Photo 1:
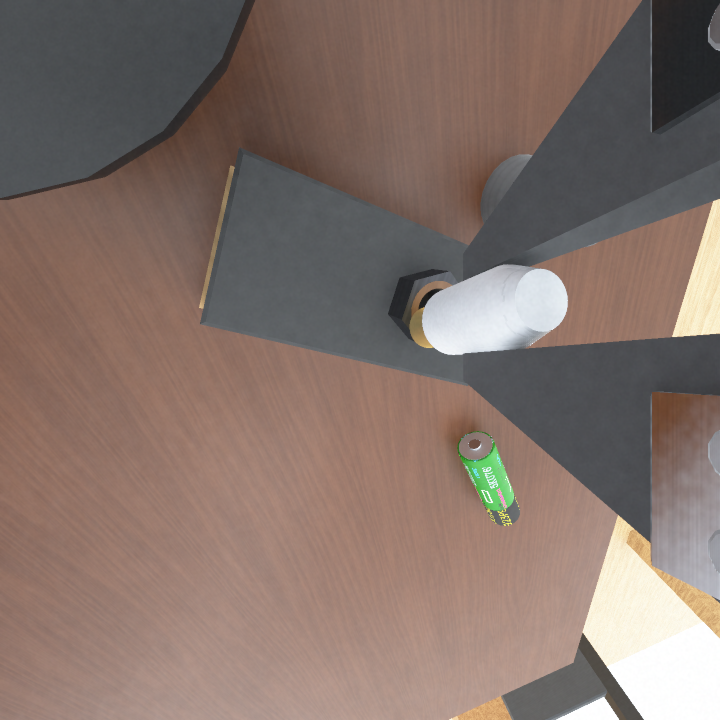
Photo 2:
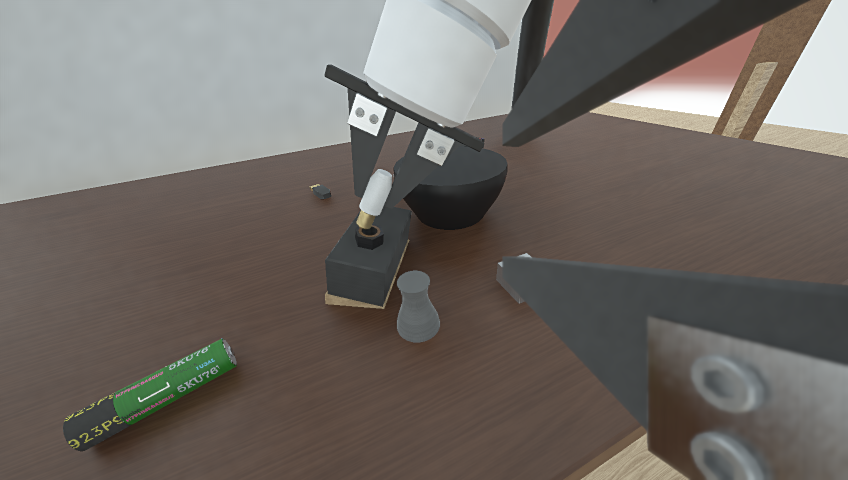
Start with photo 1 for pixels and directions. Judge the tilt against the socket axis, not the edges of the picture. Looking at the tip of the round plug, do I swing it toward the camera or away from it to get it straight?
Toward

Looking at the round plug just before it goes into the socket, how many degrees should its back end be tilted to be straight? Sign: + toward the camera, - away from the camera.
-10°

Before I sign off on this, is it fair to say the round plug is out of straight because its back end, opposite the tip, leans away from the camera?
No

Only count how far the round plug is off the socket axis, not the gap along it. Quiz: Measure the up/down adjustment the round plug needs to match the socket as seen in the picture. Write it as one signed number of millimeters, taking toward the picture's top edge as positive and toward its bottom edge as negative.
+5.4 mm

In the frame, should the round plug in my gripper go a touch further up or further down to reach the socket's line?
up

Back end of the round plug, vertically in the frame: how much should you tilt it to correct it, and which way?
15°, down

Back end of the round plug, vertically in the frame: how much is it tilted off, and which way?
15°, up

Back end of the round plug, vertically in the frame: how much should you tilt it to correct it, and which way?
15°, down

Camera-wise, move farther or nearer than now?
Farther

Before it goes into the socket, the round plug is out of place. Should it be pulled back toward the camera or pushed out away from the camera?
Pushed out
